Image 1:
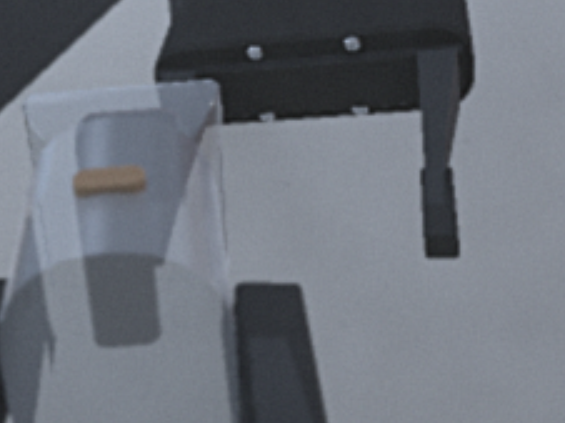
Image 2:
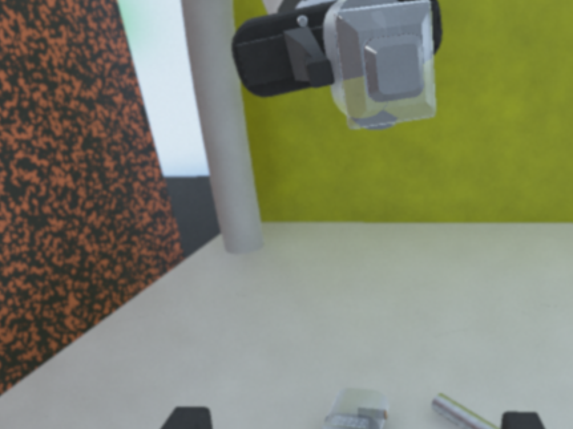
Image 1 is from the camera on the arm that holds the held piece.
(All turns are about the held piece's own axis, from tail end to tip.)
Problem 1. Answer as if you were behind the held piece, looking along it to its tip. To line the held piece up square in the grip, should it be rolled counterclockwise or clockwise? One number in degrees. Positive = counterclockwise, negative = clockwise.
-5

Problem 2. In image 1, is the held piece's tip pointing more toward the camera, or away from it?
Away

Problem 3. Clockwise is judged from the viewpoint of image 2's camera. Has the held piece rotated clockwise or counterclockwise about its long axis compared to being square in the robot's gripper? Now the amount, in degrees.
Clockwise, 5 deg
